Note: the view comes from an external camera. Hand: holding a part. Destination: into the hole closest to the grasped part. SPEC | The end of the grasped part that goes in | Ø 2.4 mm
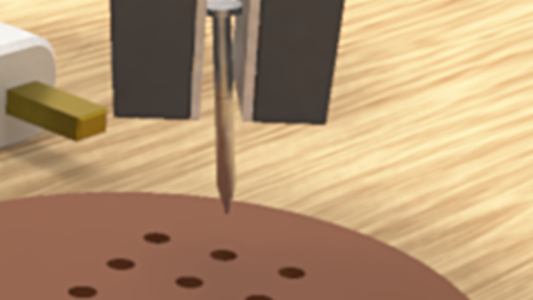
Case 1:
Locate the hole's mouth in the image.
(223, 255)
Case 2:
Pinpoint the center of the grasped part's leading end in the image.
(226, 213)
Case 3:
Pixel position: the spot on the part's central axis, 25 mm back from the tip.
(221, 17)
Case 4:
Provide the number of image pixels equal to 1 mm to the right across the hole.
7.9
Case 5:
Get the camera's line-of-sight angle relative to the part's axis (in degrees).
71 degrees
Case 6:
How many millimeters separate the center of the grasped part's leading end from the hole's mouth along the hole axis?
6.8 mm
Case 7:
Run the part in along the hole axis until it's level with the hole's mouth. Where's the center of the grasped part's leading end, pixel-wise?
(223, 263)
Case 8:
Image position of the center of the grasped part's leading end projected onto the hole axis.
(226, 206)
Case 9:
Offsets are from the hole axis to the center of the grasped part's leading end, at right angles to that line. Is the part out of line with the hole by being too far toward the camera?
Yes
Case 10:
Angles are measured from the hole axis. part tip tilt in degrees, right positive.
5
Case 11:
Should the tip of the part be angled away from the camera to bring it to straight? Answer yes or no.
yes
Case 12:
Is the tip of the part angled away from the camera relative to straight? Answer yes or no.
no
